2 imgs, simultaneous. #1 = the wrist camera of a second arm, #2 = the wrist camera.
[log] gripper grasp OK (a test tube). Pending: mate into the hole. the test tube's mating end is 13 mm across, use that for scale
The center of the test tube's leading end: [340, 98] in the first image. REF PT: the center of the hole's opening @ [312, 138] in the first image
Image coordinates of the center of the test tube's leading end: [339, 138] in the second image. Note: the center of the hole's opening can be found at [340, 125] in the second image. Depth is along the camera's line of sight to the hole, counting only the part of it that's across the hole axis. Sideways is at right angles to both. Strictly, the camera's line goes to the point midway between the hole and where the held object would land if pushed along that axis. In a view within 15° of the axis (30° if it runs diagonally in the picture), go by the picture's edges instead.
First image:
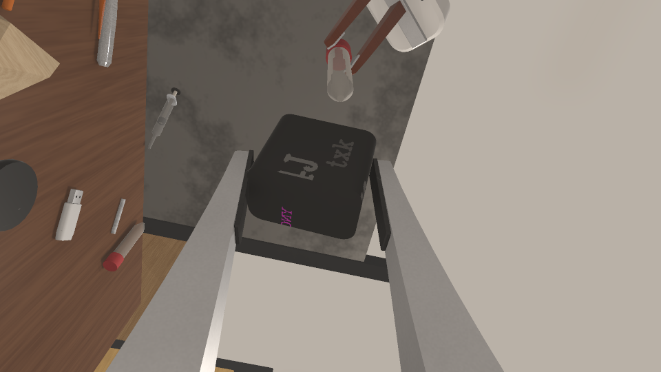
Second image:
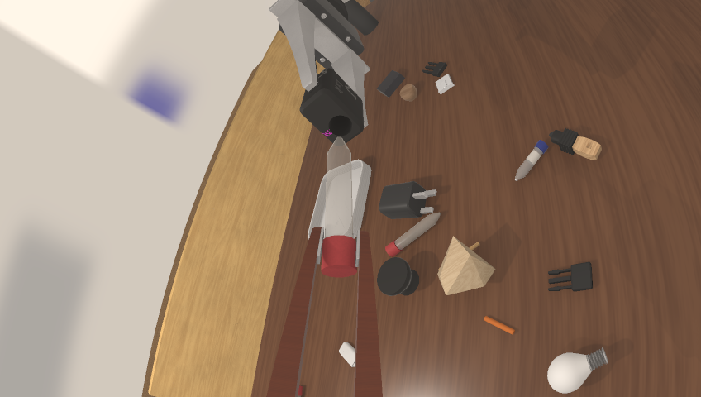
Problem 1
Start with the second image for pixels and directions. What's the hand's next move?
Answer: Swing the test tube's back end 2° left and 14° towards the camera, pivoting on its tip. Shift the test tube 8.1 mm away from the camera. Then slide it straight in.
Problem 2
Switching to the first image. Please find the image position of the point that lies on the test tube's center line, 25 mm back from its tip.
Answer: [339, 79]
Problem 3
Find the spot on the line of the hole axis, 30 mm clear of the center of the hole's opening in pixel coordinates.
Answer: [327, 103]
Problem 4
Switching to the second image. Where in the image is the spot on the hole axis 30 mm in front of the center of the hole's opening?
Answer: [338, 152]
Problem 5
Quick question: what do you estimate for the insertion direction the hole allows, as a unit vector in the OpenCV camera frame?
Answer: [0.01, -0.69, 0.73]
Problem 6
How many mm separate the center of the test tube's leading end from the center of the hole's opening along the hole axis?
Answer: 27.8 mm
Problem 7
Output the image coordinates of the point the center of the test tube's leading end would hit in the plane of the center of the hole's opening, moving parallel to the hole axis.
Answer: [340, 114]
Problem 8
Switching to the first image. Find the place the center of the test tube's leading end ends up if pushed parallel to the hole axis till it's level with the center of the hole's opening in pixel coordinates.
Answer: [327, 130]
